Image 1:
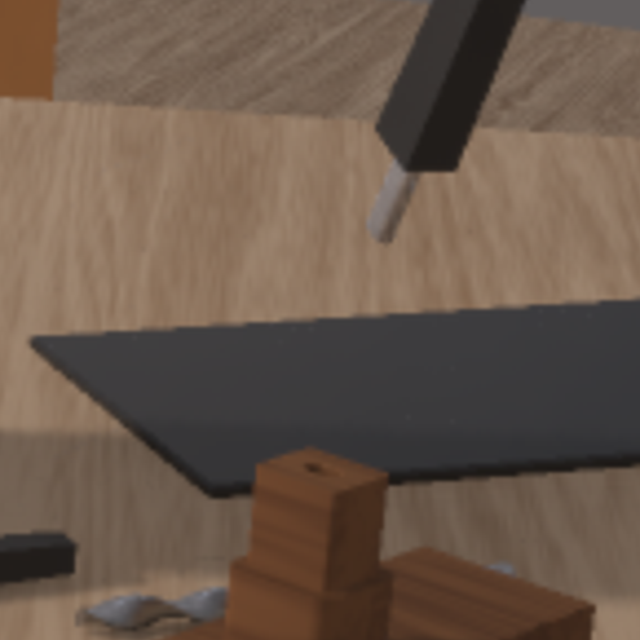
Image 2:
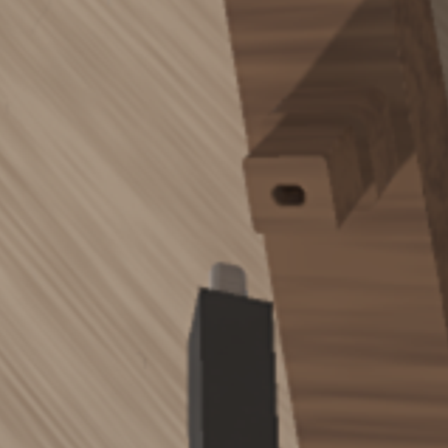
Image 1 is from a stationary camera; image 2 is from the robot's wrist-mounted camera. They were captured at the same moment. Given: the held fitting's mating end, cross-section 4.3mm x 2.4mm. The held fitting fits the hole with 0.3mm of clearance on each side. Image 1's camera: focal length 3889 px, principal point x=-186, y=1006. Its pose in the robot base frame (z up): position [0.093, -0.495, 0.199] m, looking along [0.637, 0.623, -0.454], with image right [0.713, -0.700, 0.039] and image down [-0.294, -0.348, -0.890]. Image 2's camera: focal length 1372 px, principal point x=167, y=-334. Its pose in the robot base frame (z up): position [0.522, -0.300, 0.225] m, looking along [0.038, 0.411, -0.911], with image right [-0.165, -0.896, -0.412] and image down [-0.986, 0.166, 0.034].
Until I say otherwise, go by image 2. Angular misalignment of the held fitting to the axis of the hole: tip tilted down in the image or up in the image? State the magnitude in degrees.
0°
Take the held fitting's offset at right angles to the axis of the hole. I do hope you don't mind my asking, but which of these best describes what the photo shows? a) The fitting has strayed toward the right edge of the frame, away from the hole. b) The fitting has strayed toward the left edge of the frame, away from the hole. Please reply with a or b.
a
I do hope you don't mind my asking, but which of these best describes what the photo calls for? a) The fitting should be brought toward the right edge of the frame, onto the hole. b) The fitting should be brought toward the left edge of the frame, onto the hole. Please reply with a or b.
b
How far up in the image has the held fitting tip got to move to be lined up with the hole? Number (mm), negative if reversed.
-3
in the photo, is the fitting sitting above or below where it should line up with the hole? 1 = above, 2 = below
1
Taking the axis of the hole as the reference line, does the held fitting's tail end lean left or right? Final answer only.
Right
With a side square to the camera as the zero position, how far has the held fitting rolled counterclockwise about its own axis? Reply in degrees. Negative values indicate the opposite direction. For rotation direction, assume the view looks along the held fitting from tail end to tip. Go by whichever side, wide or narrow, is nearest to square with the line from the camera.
-13
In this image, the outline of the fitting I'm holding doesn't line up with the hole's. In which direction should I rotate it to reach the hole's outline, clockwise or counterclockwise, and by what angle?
Counterclockwise, 22°.
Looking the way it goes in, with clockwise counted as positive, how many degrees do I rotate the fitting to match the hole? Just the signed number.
-22
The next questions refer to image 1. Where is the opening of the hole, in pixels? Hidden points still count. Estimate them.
x=322, y=469
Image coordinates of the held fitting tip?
x=378, y=233
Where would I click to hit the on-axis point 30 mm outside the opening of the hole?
x=347, y=225
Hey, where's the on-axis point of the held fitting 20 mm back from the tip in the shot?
x=440, y=90
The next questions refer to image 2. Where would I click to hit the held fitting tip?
x=228, y=272
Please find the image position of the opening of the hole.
x=288, y=195
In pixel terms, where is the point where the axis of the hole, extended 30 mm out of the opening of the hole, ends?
x=205, y=292
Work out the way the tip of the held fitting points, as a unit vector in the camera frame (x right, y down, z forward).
[0.03, -0.04, 1.00]
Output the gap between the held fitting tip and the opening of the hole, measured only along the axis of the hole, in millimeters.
29
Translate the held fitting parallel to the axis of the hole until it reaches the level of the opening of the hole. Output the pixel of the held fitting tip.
x=307, y=180
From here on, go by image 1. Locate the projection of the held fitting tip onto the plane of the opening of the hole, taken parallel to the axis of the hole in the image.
x=353, y=472
